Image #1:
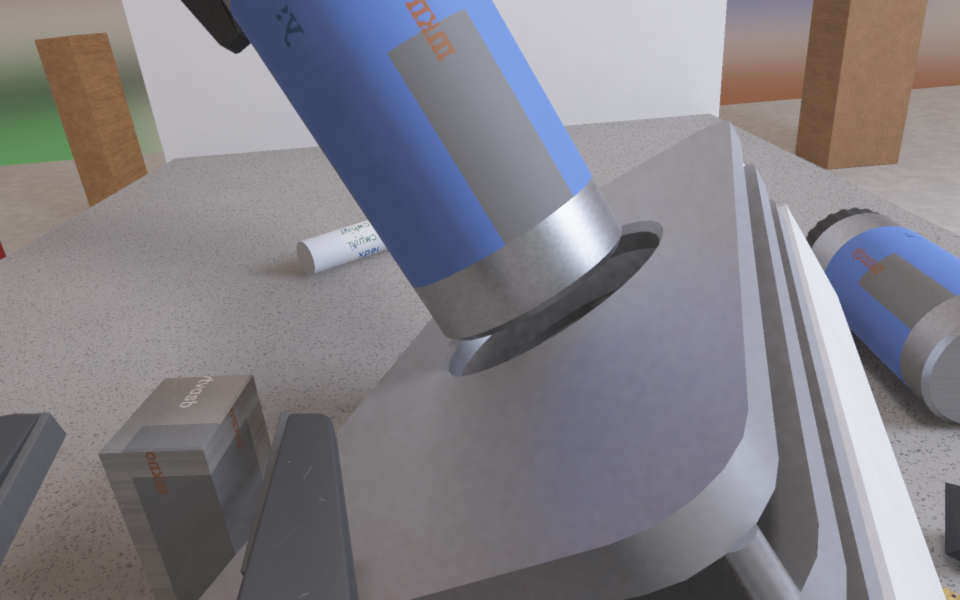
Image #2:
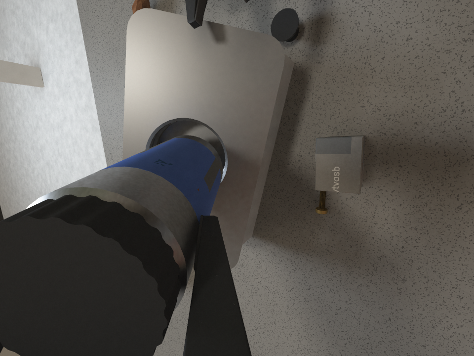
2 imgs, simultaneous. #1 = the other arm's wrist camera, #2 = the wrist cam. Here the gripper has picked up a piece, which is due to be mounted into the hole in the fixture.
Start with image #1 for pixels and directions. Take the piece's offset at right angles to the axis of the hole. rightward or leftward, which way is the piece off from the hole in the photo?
leftward
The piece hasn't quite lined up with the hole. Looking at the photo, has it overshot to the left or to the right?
It has overshot to the left.
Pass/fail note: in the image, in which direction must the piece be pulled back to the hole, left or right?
Right
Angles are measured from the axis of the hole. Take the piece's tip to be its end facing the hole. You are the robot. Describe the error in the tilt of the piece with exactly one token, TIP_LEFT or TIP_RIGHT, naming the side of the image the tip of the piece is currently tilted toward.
TIP_LEFT
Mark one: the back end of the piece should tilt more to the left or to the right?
left
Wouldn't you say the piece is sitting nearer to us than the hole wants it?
No
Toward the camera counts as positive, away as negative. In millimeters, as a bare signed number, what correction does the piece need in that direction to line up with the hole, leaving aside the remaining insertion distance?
6.6
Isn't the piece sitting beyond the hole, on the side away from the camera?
Yes
